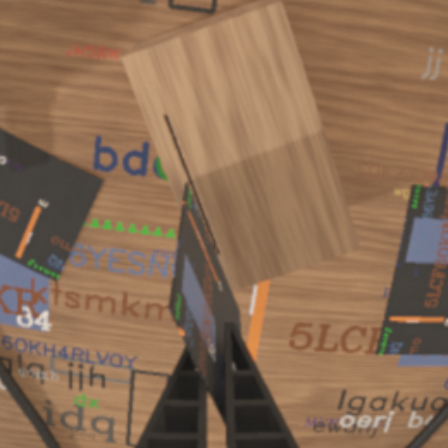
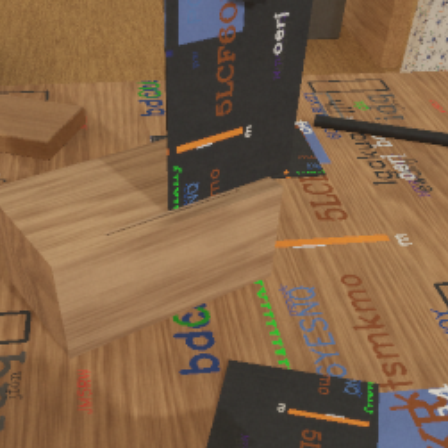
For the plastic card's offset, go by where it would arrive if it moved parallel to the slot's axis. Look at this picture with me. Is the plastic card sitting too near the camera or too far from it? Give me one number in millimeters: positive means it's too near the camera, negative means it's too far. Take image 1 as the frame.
-22.4 mm
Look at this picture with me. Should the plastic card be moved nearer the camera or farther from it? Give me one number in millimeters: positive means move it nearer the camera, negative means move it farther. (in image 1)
+22.4 mm
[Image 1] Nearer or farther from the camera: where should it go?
nearer
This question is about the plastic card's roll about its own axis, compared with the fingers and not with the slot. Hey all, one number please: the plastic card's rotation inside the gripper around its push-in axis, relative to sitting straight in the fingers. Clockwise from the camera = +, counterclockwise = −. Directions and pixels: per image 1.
-20°
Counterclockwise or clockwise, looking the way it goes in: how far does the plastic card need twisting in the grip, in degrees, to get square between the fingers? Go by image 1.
clockwise, 20 degrees
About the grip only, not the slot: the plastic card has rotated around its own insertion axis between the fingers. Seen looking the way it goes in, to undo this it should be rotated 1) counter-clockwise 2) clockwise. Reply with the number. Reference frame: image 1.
2
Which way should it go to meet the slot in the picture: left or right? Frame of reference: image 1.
Left
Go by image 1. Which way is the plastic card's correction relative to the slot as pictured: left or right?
Left
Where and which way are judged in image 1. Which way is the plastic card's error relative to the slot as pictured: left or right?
Right
